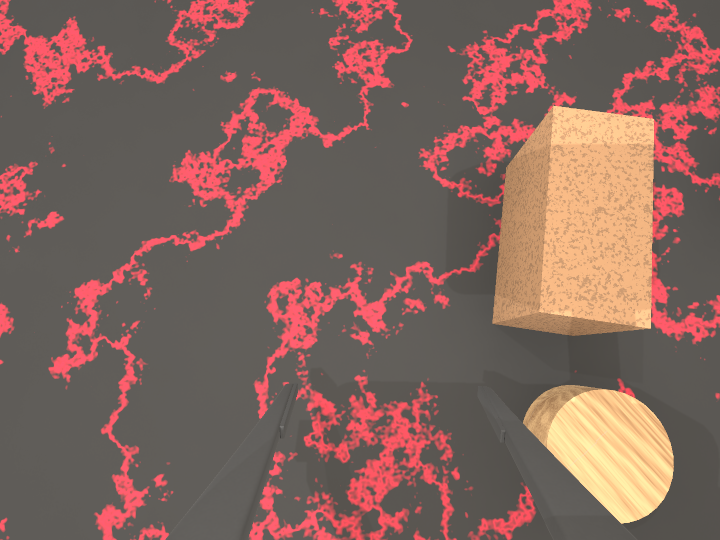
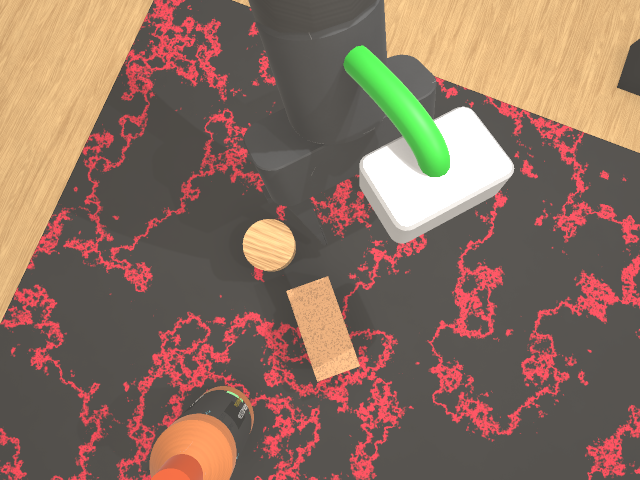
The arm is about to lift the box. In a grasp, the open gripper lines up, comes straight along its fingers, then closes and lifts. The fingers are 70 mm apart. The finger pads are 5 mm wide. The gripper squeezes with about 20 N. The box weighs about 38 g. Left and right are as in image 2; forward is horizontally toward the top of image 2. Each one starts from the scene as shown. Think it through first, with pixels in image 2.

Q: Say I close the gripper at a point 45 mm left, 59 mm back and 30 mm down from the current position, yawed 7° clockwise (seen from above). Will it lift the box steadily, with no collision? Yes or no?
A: Open fingertips: (278, 302) and (345, 277)
Their height above the table: -6 mm
Way in: a finger hits the table at (275, 298).
Answer: No

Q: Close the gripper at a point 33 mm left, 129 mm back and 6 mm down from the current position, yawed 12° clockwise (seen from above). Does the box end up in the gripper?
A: Open fingertips: (287, 378) and (362, 357)
Their height above the table: 19 mm
Way in: clear.
The fingers overlap it by 39 mm from their tips.
Width at the pads: 37 mm
Once gripped, the pads press on it head-on.
Weight: about 38 g
Center of mass: (322, 325)
The pads can hold that.
Answer: Yes
